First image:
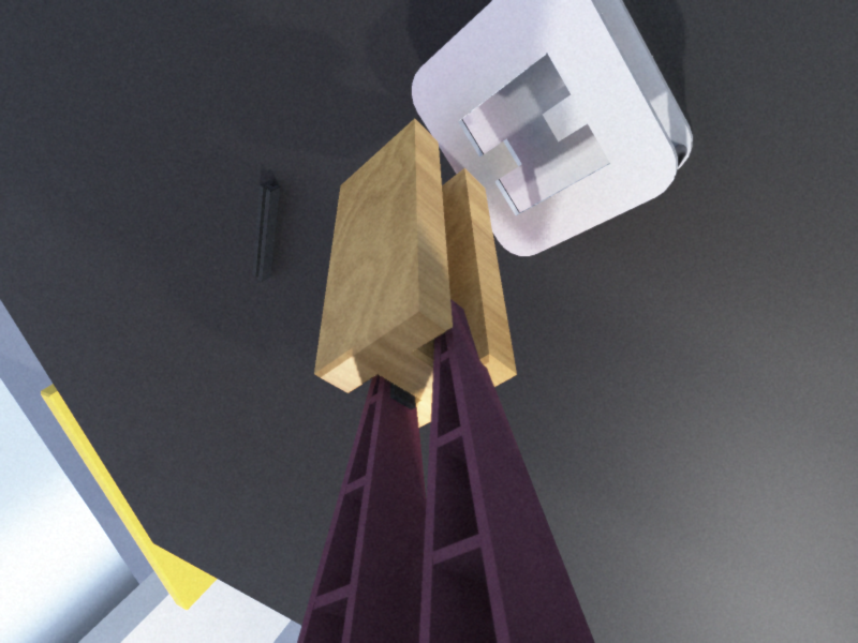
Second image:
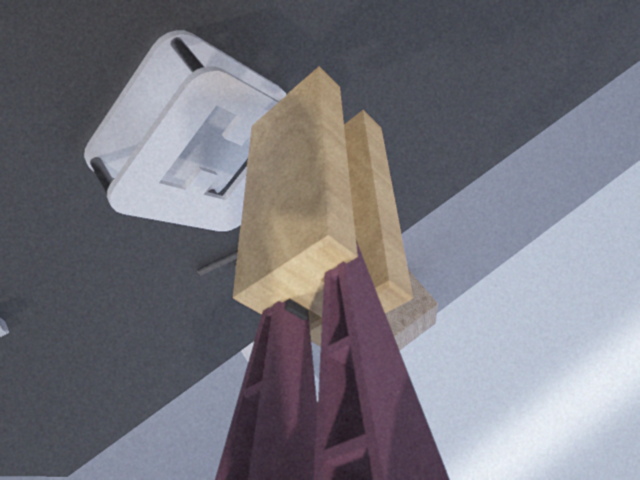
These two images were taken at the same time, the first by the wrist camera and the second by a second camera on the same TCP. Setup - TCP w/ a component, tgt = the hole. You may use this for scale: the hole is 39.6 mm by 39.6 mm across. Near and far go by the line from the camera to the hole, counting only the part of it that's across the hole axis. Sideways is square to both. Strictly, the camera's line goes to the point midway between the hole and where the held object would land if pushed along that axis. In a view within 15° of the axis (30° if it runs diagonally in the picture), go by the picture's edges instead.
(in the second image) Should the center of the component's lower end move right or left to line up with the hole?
left
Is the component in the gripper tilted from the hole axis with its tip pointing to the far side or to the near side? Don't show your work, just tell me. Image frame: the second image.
far side
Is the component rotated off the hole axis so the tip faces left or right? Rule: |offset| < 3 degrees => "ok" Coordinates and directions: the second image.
right
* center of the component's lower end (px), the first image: (413, 184)
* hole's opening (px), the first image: (530, 141)
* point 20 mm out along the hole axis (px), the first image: (505, 159)
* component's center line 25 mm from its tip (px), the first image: (413, 227)
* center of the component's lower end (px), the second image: (316, 124)
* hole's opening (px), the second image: (221, 157)
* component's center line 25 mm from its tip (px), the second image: (318, 164)
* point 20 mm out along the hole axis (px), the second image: (245, 189)
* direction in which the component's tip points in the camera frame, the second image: [-0.03, -0.73, 0.69]
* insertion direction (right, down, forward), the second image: [-0.56, -0.70, 0.44]
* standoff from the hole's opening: 19.3 mm
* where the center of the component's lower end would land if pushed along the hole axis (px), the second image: (290, 96)
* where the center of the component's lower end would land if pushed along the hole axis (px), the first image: (440, 168)
